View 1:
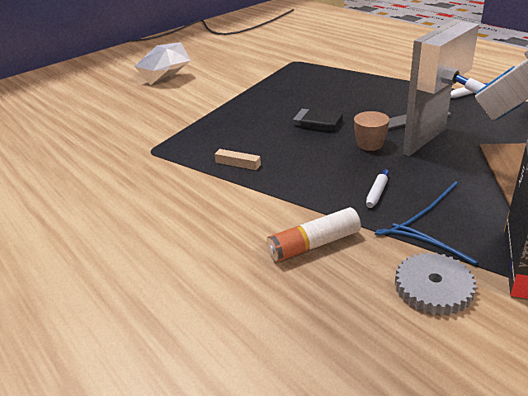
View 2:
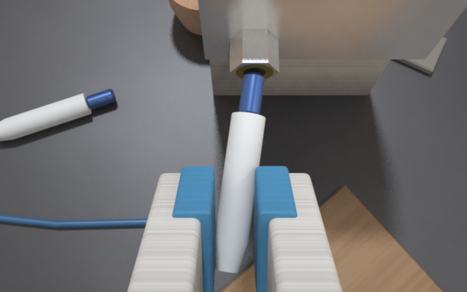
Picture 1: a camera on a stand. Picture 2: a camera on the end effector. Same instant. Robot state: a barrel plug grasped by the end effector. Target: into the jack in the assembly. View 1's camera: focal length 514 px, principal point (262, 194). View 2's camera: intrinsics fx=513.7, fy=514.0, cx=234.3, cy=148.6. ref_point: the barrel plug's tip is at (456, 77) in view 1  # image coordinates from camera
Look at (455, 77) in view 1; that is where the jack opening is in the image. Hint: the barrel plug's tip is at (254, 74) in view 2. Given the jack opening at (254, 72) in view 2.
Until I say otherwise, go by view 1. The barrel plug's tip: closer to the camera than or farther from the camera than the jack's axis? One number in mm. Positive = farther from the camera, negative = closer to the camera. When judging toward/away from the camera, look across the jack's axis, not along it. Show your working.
View 1: tip at (456, 77), jack at (455, 77)
View 2: tip at (254, 74), jack at (254, 72)
Let g be the gap along the axis, d the offset away from view 1's camera, and s the offset downward in view 1
s ≈ 0.0 mm
In view 1 it looks 0.5 mm out along the axis: 0.92 g + 0.39 d = 0.5
In view 2 it looks 0.0 mm across the axis (right is positive): 0.9 d - 0.45 s = 0.0
Solving: g = 0.5 mm, d = 0.0 mm
=> 0.0

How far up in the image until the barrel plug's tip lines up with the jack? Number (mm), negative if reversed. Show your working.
Tip at (456, 77), jack at (455, 77)
Gap along the axis ≈ 0.5 mm
Pushed straight in, it lands at (455, 77)
Its miss has a component of 0.0 px up in the image
Scale that way ≈ 1.35 px/mm
Offset = 0.0 / 1.35 = 0.0 mm
=> 0.0

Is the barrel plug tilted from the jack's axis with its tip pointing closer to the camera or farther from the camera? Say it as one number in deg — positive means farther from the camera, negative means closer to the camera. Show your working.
If it were straight, the barrel plug would be seen about 67° from end-on
It's seen about 64° from end-on
Its tail end leans 67 - 64 = 3° closer to the camera, so its tip points farther from the camera
=> 3

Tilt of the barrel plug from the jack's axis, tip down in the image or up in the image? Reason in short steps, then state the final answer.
Tip at (456, 77)
20 mm back along its center line: (478, 88)
If it were straight, that would be at (481, 83)
The difference has a component of 5.5 px down in the image
At about 1.39 px/mm, that's 5.5 / 1.39 = 4.0 mm
Its tail end leans asin(4.0 / 20) = 12° that way, so its tip points up in the image
=> up
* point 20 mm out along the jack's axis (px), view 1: (480, 83)
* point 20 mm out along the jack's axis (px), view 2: (255, 147)
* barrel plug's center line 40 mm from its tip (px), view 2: (232, 231)
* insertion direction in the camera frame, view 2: [0.00, -0.96, 0.29]
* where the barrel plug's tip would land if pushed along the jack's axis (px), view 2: (254, 72)
